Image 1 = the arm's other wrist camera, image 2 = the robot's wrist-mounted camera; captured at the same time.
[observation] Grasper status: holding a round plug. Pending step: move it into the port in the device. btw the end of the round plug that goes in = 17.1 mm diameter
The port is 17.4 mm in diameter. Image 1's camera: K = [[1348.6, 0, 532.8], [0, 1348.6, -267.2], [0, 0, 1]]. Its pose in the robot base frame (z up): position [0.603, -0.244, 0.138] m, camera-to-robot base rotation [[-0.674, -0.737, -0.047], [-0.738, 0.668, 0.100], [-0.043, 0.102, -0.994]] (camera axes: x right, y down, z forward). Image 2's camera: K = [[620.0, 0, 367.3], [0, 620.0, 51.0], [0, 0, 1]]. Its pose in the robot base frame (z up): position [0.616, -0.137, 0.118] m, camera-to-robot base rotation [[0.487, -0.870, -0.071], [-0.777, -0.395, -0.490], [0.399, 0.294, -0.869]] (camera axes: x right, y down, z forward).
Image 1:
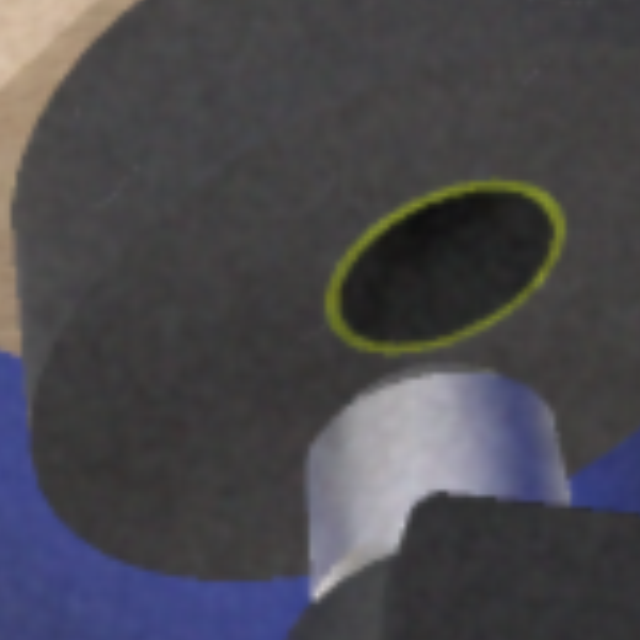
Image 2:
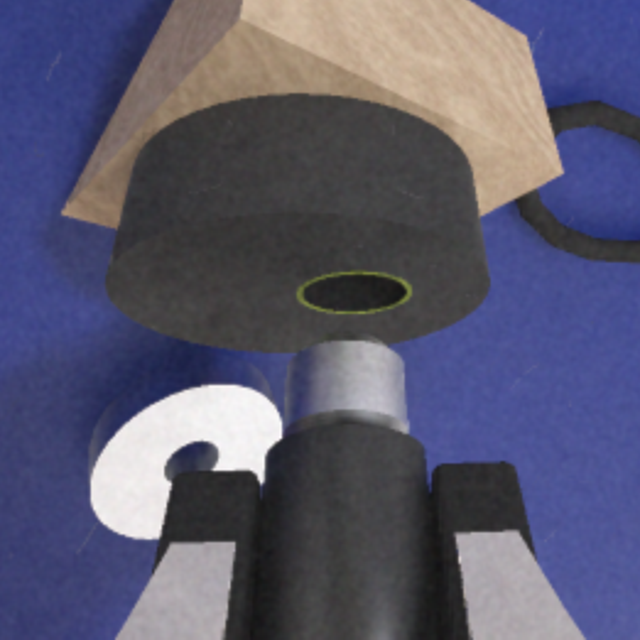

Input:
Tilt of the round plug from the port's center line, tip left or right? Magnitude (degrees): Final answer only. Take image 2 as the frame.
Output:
0.0 deg

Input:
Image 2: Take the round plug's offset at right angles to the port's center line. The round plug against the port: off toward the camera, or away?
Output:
toward the camera

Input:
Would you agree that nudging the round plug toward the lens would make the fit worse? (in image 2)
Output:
Yes

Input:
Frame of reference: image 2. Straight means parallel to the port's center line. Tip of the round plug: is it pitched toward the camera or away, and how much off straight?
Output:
Away, 10.5°

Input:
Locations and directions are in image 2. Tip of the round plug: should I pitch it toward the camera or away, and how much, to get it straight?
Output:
Toward, 10.5°

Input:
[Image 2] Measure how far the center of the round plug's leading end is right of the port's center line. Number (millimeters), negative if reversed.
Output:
-1.6
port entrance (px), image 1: (448,269)
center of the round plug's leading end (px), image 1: (427,416)
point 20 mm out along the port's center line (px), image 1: (545,522)
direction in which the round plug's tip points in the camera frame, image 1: [-0.20, -0.51, 0.84]
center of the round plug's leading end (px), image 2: (345,351)
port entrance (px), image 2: (354,293)
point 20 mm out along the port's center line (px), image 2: (357,433)
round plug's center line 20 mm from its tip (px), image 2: (346,512)
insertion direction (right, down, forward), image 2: [-0.03, -0.75, 0.66]
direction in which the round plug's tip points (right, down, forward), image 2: [-0.03, -0.62, 0.78]
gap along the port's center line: 10.2 mm
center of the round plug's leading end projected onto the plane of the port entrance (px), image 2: (344,283)
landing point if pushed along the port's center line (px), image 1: (386,293)

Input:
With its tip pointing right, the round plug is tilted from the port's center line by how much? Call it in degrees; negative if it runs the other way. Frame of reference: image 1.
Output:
9.6

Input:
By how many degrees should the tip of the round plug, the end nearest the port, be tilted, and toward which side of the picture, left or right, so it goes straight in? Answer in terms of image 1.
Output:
9.6° to the left
